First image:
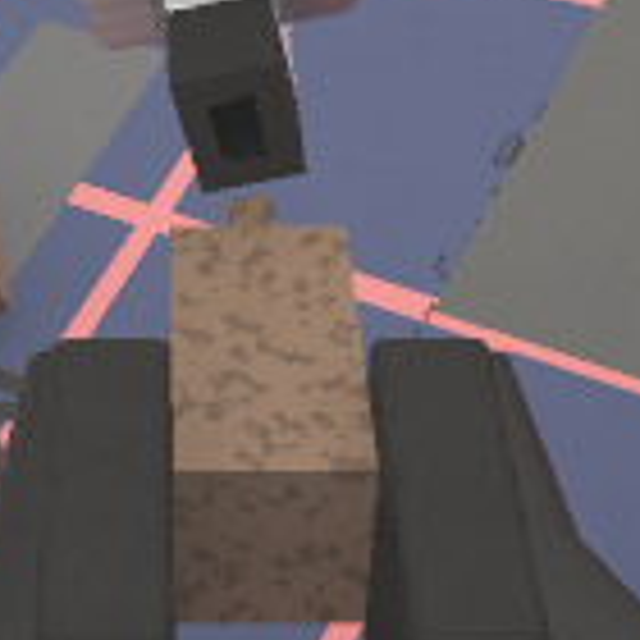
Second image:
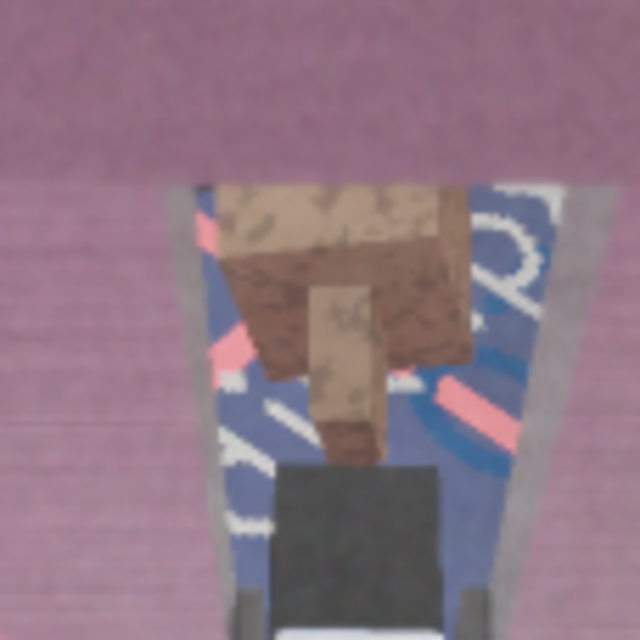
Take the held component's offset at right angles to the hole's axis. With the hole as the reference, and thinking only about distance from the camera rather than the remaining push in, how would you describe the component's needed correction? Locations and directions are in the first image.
Closer to the camera
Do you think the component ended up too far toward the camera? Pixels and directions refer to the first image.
No
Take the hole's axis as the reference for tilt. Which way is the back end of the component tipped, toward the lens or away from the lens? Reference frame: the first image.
Toward the lens
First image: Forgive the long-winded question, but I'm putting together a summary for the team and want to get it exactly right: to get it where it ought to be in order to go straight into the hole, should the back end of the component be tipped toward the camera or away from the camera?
Away
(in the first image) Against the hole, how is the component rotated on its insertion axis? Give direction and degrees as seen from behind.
Clockwise 14°
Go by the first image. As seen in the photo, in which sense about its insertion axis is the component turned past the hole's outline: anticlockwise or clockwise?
clockwise
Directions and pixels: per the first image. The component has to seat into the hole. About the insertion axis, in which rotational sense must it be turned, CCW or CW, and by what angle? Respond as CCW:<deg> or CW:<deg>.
CCW:14
